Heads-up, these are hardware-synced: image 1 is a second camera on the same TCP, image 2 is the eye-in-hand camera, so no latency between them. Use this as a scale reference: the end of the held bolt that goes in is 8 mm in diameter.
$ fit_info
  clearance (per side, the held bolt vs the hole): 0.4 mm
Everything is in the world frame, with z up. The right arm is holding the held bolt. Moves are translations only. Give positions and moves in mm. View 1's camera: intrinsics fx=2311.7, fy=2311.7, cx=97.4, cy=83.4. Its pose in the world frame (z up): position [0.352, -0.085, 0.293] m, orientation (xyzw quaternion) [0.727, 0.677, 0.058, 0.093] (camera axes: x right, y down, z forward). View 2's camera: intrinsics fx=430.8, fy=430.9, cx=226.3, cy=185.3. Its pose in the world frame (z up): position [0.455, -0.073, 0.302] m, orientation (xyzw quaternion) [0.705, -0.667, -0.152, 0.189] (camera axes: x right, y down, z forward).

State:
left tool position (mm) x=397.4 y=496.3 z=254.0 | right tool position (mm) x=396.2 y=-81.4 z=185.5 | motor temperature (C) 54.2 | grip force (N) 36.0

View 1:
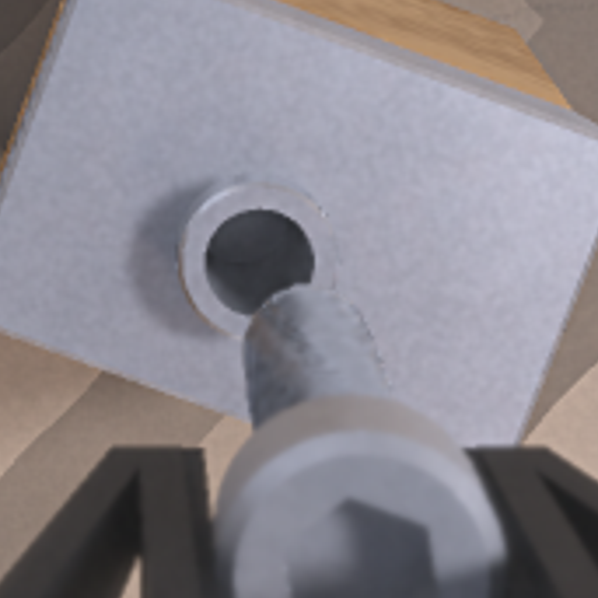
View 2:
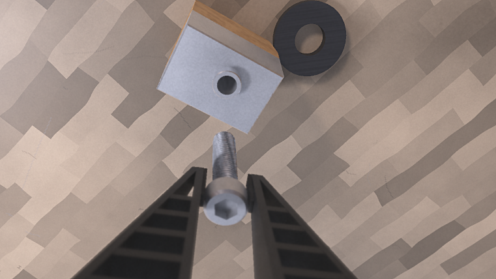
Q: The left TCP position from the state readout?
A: x=397.4 y=496.3 z=254.0
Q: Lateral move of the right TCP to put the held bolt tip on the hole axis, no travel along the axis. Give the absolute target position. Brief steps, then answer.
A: Now at x=396.2 y=-81.4 z=185.5
Move by x=3.2 y=0.0 z=0.3
x: 396.2 + 3.2 = 399.4
y: -81.4 + 0.0 = -81.4
z: 185.5 + 0.3 = 185.8
Answer: x=399.4 y=-81.4 z=185.8
